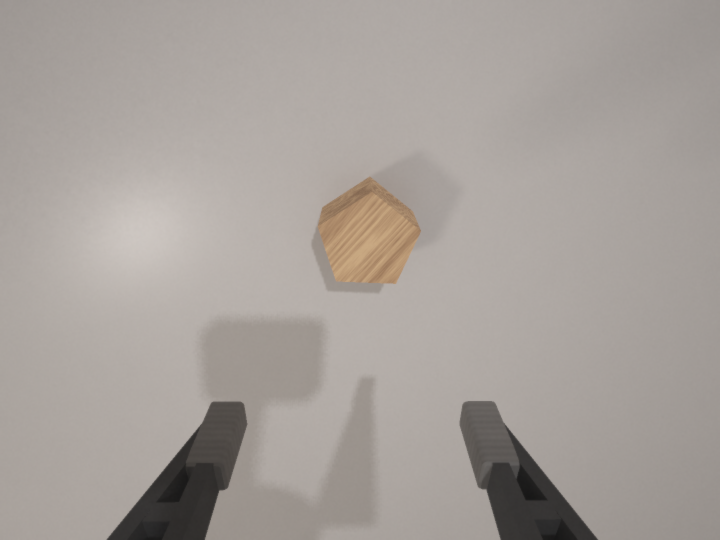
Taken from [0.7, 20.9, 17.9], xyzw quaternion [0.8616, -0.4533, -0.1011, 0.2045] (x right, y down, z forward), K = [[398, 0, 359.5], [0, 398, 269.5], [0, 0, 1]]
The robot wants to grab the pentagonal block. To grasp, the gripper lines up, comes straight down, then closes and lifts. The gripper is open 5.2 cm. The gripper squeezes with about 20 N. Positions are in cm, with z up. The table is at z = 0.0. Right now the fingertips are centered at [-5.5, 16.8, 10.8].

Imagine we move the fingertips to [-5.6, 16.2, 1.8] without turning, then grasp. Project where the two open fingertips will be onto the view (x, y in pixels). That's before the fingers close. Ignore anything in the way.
[304, 266] and [419, 267]

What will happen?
It's held firmly, and lifts cleanly.

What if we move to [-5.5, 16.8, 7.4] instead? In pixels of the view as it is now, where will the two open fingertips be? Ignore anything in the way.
[272, 331] and [435, 331]

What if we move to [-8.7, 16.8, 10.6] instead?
[193, 479] and [382, 478]
